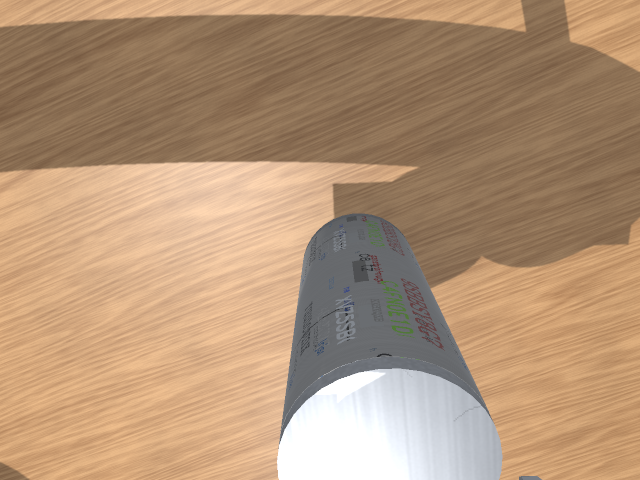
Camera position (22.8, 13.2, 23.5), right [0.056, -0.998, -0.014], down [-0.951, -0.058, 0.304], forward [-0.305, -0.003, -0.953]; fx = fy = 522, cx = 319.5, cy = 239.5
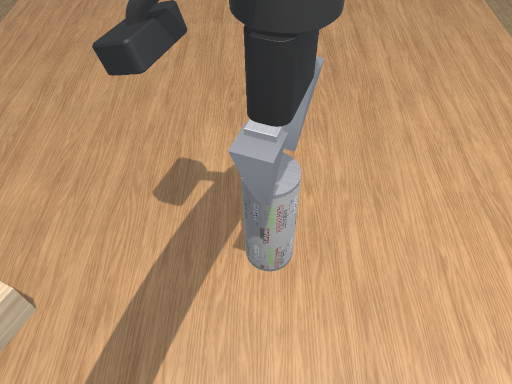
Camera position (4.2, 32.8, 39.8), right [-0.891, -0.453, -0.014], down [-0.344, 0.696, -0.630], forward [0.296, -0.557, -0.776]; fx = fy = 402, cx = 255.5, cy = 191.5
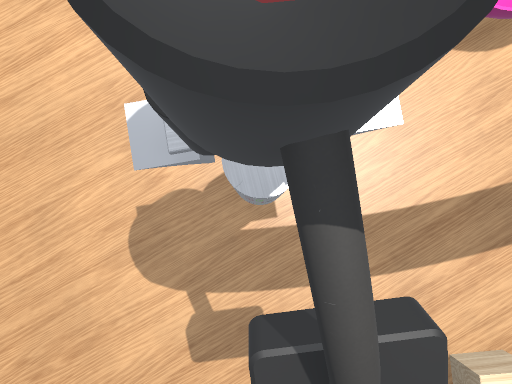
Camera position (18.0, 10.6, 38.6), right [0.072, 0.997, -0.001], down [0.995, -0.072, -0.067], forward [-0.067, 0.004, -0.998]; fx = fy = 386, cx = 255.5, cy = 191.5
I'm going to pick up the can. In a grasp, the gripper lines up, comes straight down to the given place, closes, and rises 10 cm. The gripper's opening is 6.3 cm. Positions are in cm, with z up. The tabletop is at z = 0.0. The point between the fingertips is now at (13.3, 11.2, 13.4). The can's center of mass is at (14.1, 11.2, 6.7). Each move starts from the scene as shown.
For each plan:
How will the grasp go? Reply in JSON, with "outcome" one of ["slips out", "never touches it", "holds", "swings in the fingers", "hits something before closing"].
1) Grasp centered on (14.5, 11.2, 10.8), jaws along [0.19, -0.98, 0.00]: {"outcome": "holds"}
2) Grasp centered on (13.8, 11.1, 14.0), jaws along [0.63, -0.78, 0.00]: {"outcome": "never touches it"}
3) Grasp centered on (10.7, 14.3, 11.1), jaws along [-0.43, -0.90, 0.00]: {"outcome": "never touches it"}
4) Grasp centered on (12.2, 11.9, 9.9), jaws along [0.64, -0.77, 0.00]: {"outcome": "hits something before closing"}
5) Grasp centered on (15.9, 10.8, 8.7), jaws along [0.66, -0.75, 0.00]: {"outcome": "hits something before closing"}
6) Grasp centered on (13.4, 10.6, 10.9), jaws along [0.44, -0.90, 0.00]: {"outcome": "holds"}
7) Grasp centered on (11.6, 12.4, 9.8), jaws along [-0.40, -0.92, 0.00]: {"outcome": "slips out"}
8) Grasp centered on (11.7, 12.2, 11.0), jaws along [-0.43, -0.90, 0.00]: {"outcome": "slips out"}
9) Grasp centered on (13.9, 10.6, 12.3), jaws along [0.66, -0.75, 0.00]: {"outcome": "holds"}
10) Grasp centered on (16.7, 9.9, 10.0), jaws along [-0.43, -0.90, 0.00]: {"outcome": "slips out"}
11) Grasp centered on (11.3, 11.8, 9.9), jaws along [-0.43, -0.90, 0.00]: {"outcome": "slips out"}
